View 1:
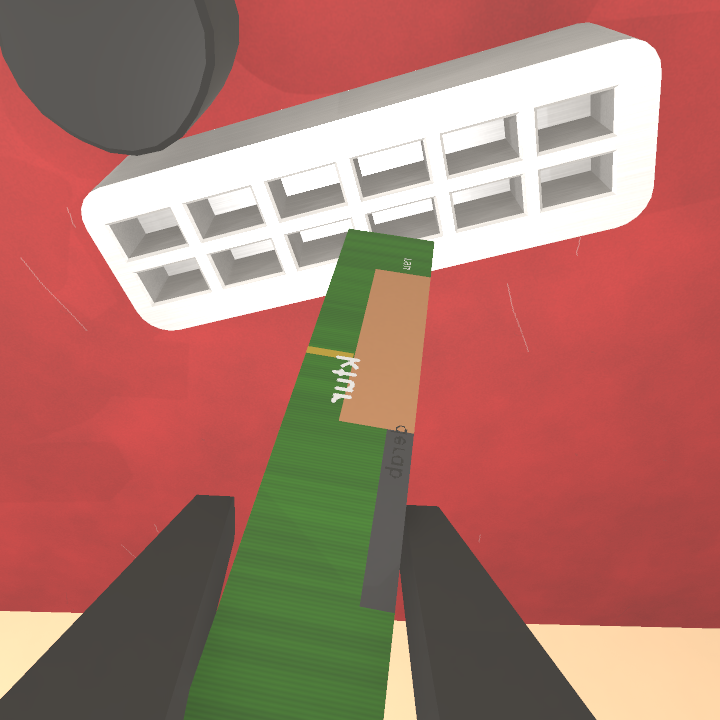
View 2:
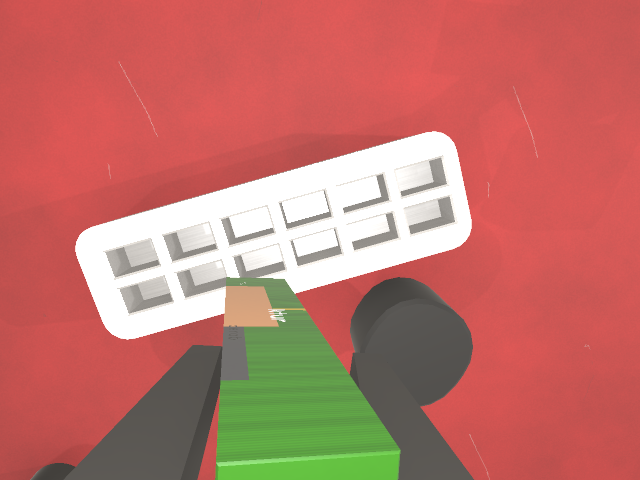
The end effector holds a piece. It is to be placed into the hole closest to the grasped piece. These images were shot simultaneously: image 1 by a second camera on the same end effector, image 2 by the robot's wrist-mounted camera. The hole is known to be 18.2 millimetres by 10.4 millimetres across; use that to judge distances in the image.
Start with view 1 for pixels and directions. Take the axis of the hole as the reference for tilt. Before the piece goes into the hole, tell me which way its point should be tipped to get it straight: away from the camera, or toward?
Away
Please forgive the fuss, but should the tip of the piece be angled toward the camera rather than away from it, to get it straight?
No
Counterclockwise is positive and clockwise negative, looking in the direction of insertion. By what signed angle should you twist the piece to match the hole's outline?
+20°
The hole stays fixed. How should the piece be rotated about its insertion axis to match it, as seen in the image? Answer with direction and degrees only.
counterclockwise 20 degrees
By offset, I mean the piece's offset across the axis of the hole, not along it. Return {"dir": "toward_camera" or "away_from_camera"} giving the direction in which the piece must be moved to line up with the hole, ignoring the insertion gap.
{"dir": "toward_camera"}
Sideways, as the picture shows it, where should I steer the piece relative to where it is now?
Further right
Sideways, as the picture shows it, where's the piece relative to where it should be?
Too far left
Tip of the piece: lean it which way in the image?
Left
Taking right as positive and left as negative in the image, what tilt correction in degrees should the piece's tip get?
-10°
